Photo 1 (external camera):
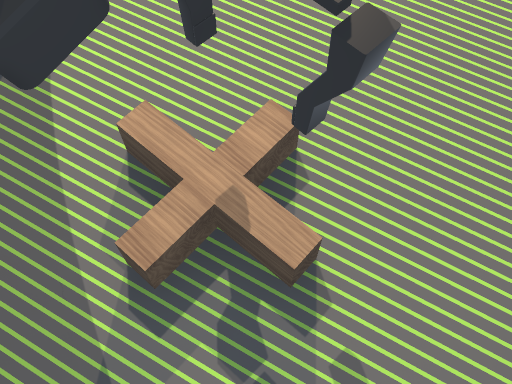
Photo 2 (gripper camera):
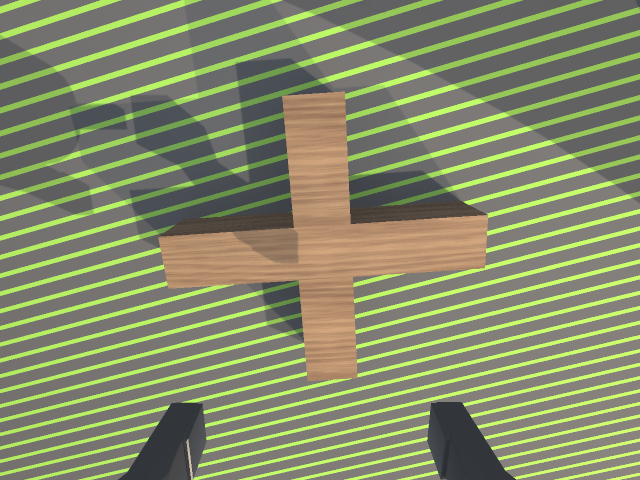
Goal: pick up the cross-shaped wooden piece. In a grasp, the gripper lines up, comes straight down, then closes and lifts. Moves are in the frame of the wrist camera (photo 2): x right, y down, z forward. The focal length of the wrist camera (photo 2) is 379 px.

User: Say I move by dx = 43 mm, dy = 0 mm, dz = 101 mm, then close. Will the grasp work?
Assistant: No

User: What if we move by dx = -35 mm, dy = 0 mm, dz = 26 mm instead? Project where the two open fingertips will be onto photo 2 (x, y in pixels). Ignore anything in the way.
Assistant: [133, 389] and [317, 389]
